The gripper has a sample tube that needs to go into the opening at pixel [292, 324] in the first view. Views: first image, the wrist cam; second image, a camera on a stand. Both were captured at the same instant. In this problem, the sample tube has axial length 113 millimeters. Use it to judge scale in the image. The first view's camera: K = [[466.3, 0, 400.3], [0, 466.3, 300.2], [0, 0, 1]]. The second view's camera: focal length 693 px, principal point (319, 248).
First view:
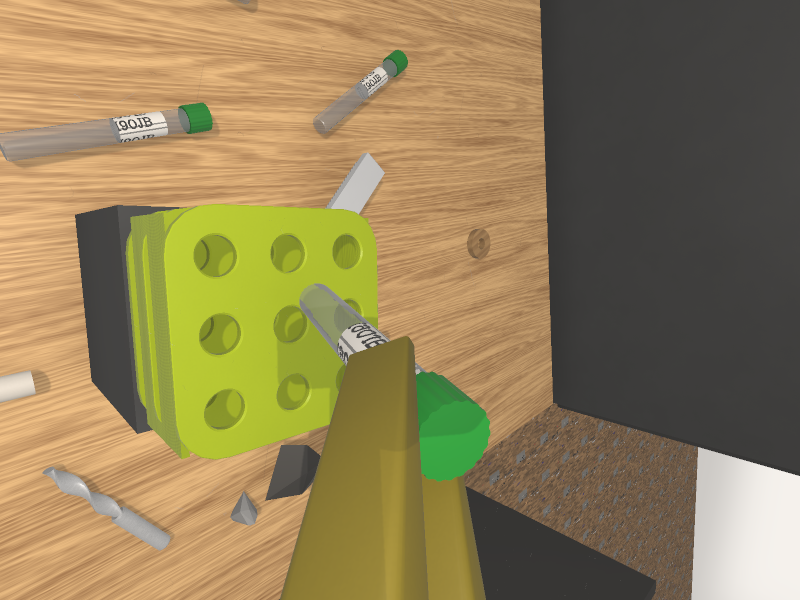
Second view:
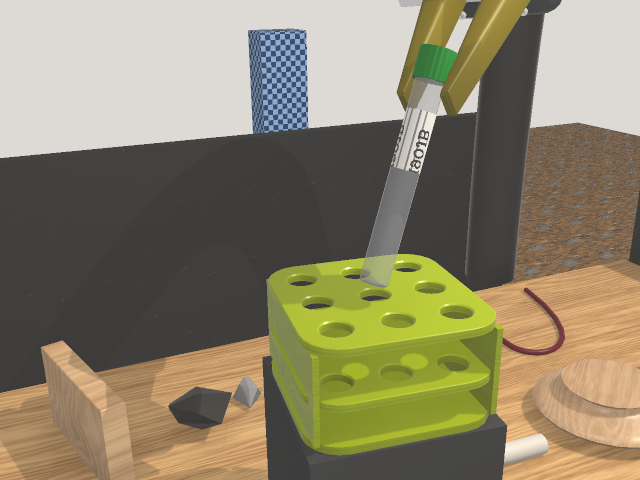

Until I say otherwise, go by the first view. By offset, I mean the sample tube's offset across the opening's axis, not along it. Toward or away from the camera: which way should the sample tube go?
Toward the camera
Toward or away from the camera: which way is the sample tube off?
Away from the camera
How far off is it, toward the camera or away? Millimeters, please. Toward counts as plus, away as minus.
-1 mm
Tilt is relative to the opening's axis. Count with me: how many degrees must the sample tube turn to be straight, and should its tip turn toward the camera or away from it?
16 degrees, toward the camera.
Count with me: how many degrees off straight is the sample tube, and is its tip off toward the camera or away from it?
16 degrees, away from the camera.
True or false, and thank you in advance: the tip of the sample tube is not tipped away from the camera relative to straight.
False
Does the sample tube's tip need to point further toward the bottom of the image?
Yes
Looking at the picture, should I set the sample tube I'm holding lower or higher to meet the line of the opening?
lower
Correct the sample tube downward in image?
Yes
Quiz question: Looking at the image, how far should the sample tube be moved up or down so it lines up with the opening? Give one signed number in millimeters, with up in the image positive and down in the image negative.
-12 mm
